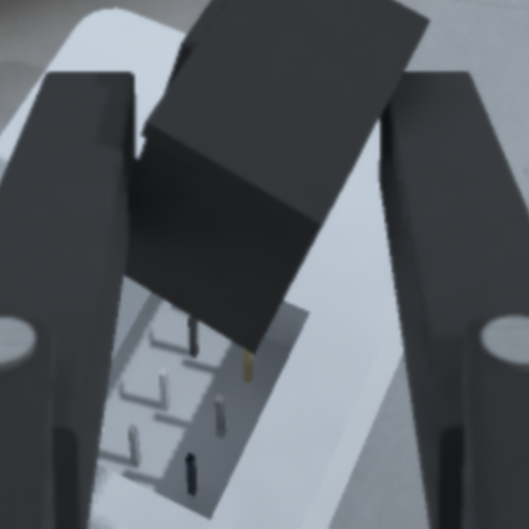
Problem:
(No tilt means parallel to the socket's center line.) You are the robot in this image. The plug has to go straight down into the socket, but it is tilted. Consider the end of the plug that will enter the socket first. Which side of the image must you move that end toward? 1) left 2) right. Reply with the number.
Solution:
2
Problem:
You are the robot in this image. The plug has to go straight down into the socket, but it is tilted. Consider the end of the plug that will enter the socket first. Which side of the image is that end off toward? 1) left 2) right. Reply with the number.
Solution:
1
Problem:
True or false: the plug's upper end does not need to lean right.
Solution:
true
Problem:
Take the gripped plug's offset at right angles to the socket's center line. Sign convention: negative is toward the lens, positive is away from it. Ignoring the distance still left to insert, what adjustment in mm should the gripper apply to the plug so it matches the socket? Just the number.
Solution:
-4
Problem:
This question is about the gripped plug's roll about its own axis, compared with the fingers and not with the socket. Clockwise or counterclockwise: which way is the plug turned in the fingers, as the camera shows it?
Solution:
clockwise
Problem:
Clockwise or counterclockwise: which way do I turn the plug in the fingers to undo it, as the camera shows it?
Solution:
counterclockwise
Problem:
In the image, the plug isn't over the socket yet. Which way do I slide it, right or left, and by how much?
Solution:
Left, 4 mm
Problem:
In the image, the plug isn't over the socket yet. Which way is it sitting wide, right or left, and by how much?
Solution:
Right, 4 mm
